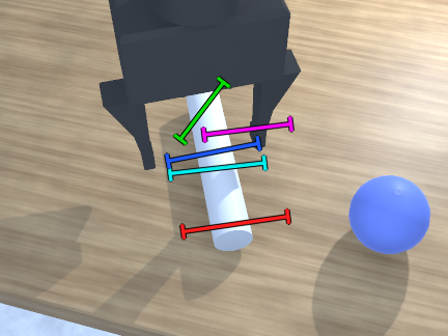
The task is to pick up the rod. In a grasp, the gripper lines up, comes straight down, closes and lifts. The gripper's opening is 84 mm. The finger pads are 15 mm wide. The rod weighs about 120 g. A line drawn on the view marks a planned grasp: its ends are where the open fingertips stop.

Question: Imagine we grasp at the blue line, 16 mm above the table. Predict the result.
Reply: It's held firmly, and lifts cleanly.
